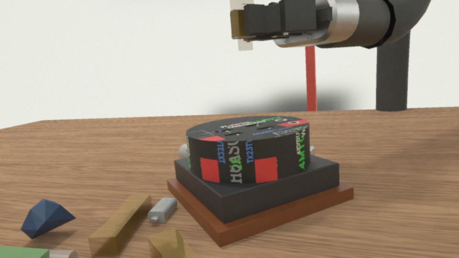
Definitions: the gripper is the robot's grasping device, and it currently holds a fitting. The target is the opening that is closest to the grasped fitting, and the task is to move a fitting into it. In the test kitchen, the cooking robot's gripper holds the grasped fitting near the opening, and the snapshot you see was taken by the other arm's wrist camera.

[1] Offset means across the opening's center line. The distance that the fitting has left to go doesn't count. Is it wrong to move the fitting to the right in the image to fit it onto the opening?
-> No
